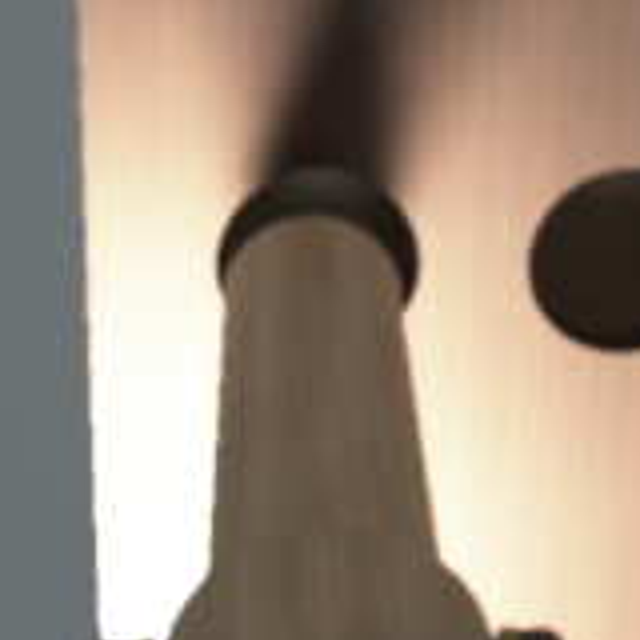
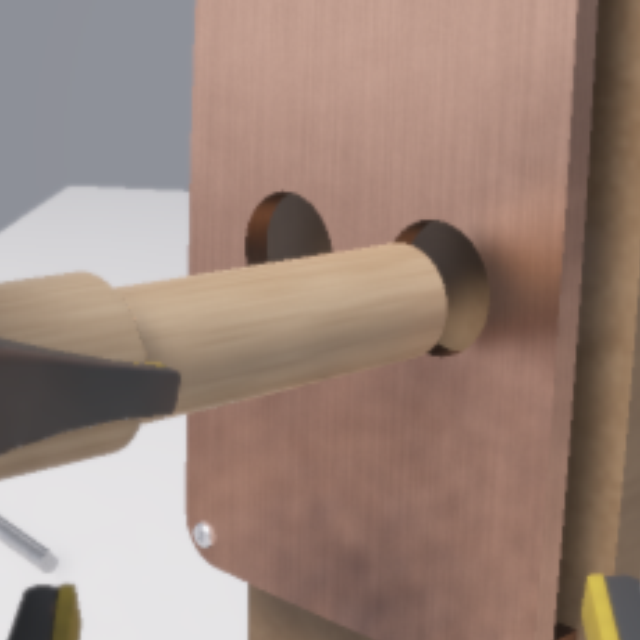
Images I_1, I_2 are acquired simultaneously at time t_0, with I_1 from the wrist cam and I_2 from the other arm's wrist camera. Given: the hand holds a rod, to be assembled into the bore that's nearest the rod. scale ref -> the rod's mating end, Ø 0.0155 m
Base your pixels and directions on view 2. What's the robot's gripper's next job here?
It's lined up and straight, so guide it straight in.
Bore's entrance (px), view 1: (318, 266)
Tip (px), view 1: (311, 297)
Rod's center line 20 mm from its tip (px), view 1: (316, 412)
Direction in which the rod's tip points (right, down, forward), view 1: [-0.09, -0.32, 0.94]
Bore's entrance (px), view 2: (434, 288)
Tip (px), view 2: (401, 300)
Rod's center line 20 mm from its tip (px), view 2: (293, 323)
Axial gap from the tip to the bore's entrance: 7.6 mm
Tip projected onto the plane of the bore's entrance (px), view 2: (438, 293)
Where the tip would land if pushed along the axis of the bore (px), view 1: (309, 261)
